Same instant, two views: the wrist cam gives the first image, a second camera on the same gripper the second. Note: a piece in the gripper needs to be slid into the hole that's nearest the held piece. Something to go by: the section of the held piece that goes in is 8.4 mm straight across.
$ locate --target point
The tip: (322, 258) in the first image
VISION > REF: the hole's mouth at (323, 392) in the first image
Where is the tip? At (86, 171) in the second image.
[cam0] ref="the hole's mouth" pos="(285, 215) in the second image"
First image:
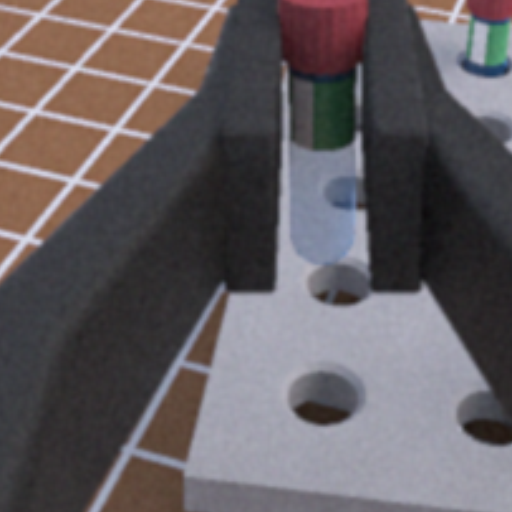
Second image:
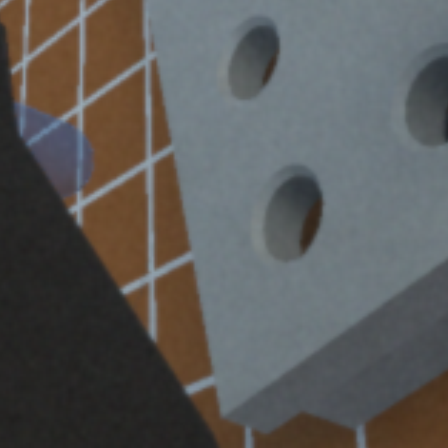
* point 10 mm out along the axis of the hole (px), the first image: (326, 339)
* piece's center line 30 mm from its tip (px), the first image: (322, 54)
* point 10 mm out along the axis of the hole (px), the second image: (216, 187)
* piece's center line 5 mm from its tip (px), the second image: (47, 156)
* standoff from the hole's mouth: 28 mm
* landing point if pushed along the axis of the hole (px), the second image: (288, 251)
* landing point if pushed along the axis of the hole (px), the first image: (312, 414)

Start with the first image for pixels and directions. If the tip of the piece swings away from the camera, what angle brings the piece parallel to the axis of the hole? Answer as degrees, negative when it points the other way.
3.0

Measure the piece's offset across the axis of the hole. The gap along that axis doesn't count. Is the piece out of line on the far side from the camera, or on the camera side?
On the camera side, 4 mm.

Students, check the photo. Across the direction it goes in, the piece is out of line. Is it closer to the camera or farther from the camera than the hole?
Closer
